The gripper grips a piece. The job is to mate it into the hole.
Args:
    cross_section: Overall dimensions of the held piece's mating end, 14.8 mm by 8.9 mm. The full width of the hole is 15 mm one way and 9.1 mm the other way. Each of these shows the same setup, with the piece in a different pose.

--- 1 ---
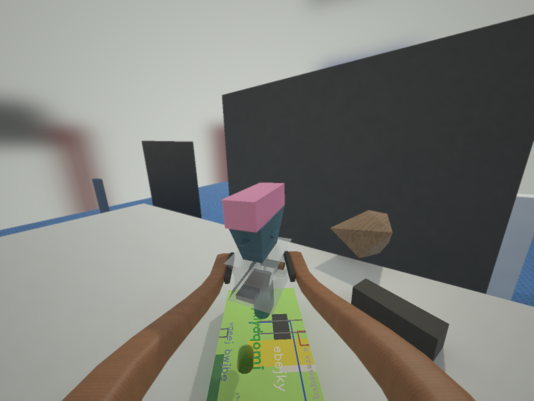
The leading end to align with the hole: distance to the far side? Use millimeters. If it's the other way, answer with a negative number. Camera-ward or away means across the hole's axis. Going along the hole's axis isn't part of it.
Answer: -7.1
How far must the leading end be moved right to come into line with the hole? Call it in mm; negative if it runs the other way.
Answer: -12.0
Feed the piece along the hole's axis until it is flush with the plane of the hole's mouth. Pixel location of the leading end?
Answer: (265, 343)

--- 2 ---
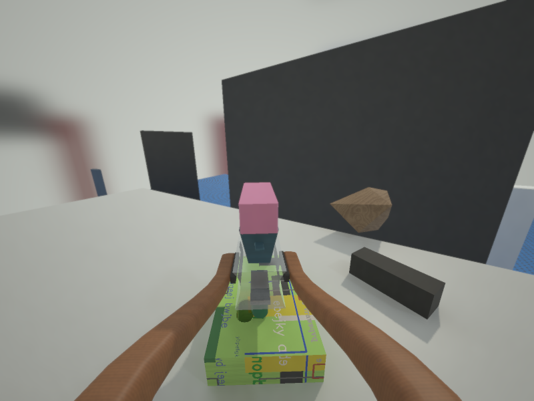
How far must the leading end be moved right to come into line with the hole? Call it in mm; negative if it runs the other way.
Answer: -8.4
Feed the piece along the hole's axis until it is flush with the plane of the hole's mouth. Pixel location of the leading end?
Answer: (260, 309)

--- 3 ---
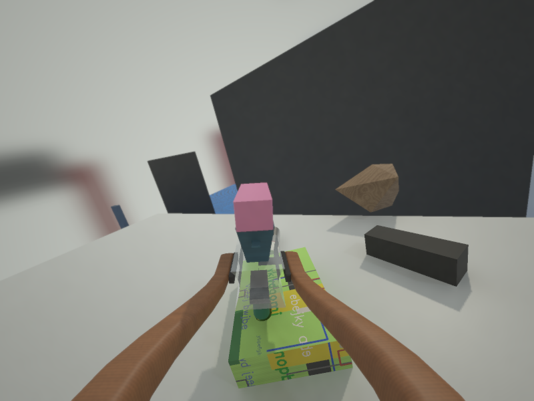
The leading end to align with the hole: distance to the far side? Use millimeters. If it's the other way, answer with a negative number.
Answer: 1.6
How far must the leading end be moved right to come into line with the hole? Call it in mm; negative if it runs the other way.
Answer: 1.0
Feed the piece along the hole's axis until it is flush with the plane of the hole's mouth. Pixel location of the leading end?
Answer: (262, 311)

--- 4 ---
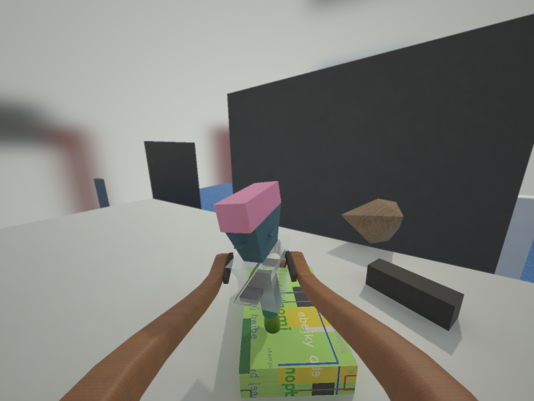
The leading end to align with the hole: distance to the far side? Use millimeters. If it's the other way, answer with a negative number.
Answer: 1.6
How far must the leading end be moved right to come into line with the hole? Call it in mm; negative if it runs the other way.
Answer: -0.4
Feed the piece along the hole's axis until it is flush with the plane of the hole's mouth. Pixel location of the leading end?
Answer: (272, 323)

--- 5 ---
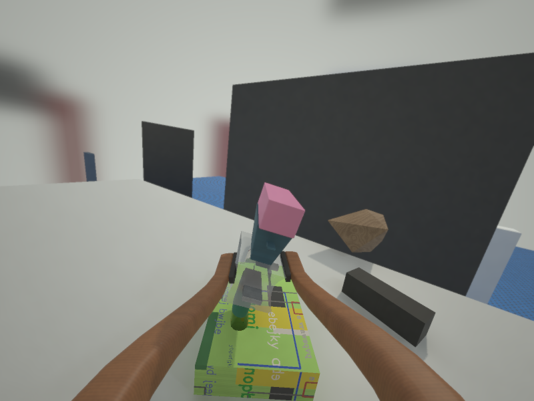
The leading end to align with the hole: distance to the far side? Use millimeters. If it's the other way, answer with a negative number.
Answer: -2.0
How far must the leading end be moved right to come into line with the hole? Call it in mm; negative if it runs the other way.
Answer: 0.6
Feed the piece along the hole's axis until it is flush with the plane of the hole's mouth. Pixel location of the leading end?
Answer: (239, 314)
